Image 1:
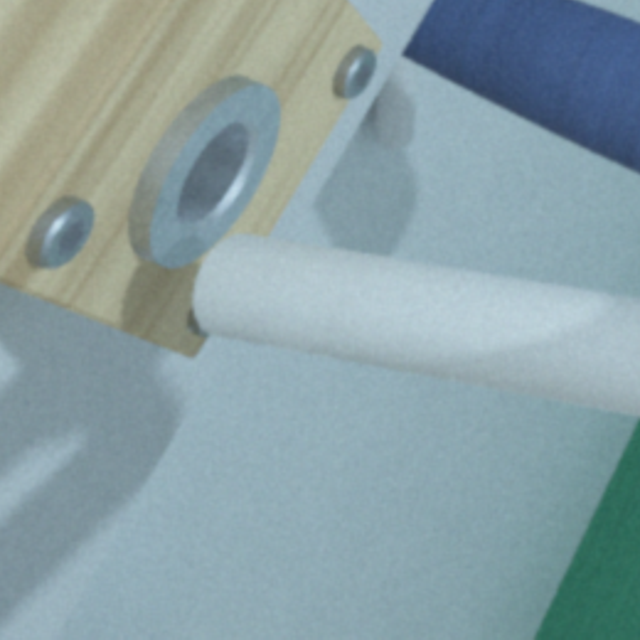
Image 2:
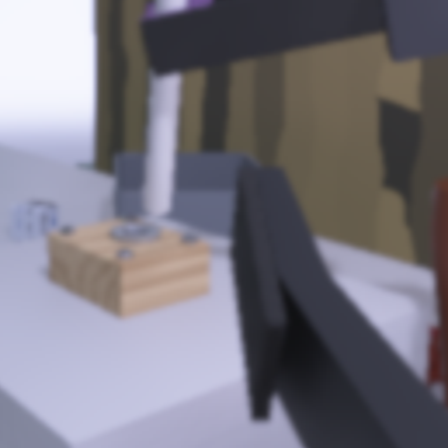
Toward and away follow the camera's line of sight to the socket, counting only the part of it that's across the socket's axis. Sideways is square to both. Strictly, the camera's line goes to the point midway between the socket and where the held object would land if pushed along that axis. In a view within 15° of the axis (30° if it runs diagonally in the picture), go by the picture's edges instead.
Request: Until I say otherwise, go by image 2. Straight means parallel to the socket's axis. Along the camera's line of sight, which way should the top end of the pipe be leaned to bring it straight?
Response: Away from the camera
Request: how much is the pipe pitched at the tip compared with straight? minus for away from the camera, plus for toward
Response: -21°
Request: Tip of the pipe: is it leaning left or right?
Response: Left.
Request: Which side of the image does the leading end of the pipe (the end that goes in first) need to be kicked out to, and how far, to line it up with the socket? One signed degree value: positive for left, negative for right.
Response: -3°
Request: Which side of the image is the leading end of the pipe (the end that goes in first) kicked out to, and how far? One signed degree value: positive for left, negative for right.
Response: 3°
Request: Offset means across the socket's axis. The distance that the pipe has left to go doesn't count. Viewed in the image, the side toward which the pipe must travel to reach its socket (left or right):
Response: Left
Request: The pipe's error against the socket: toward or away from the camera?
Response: Away
